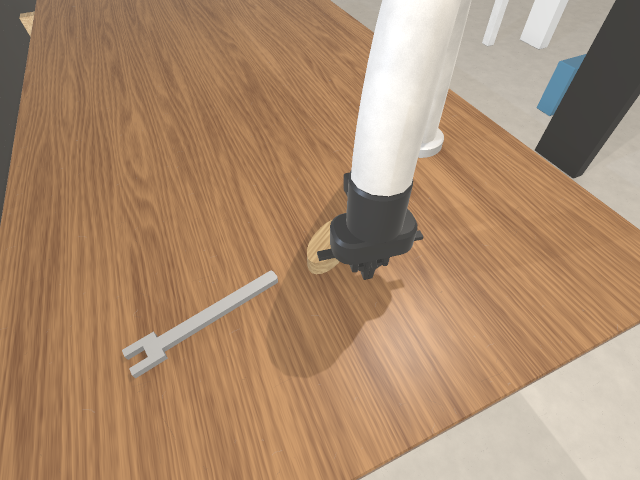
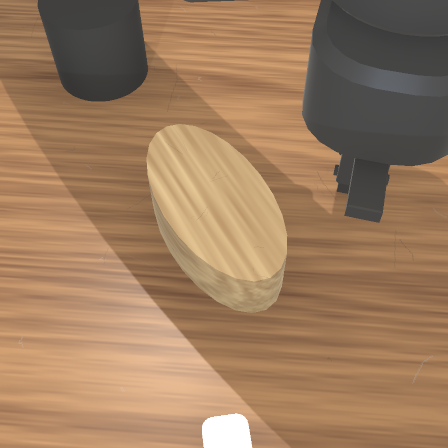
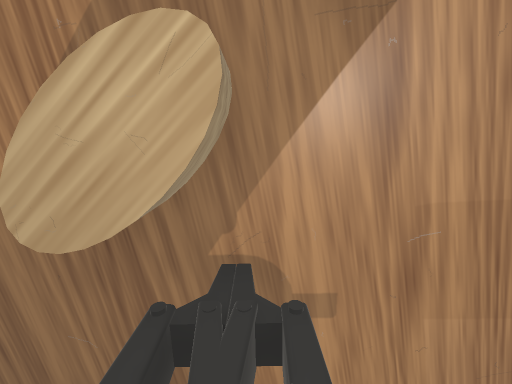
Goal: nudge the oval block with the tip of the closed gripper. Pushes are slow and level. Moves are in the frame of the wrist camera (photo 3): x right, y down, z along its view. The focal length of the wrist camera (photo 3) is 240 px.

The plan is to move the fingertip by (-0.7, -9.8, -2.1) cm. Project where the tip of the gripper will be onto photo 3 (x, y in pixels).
(211, 11)

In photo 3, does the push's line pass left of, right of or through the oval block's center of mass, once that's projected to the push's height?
Right of it

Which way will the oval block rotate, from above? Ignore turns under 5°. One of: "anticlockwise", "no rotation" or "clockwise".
anticlockwise
